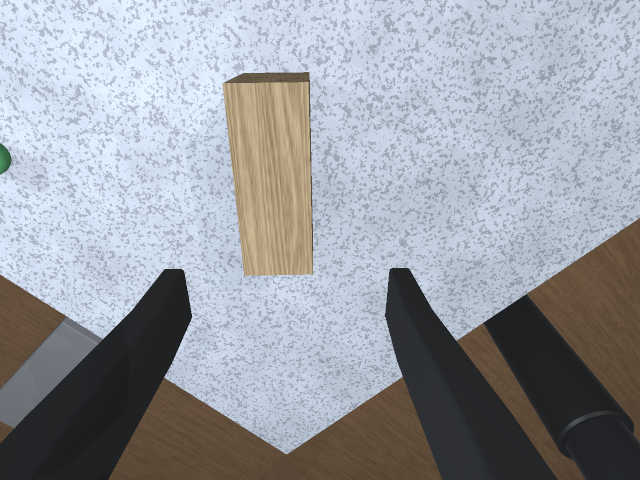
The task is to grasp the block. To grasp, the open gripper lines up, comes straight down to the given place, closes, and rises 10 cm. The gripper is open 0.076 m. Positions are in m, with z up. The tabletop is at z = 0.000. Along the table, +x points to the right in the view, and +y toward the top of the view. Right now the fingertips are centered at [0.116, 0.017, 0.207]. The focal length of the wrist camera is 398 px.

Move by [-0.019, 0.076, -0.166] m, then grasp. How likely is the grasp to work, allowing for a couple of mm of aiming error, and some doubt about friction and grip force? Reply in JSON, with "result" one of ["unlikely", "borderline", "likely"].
{"result": "unlikely"}

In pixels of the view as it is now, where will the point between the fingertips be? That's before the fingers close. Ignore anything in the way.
[268, 58]

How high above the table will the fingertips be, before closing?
0.041 m
